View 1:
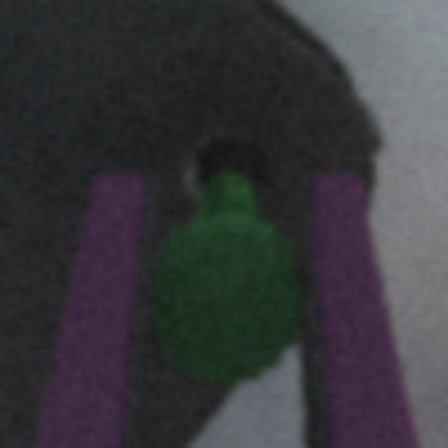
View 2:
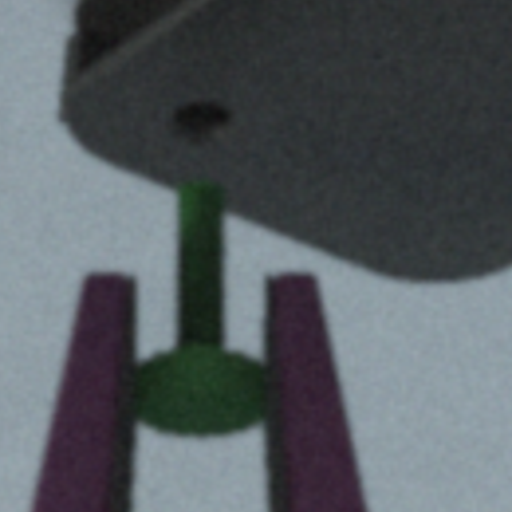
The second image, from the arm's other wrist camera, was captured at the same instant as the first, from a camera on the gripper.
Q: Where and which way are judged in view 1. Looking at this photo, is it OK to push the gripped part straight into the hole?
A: Yes. It's lined up and straight, so slide it straight in.
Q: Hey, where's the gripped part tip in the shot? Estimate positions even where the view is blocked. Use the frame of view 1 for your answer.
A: (227, 199)
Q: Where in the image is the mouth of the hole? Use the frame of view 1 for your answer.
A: (226, 173)
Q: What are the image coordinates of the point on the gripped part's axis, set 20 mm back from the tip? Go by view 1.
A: (227, 300)
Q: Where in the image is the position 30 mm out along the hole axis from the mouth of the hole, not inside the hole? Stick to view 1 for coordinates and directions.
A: (226, 321)
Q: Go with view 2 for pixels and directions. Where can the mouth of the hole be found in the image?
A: (202, 123)
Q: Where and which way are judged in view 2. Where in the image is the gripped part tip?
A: (201, 190)
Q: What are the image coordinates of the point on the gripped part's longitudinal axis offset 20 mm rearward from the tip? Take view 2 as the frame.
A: (200, 402)
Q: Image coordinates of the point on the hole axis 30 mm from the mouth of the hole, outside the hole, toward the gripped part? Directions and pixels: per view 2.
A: (201, 434)
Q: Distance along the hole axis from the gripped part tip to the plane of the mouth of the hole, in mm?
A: 7 mm
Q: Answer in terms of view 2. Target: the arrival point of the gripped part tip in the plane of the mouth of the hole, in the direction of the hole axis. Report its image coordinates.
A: (201, 125)
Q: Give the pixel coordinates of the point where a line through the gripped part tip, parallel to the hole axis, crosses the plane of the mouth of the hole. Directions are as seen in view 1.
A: (227, 169)
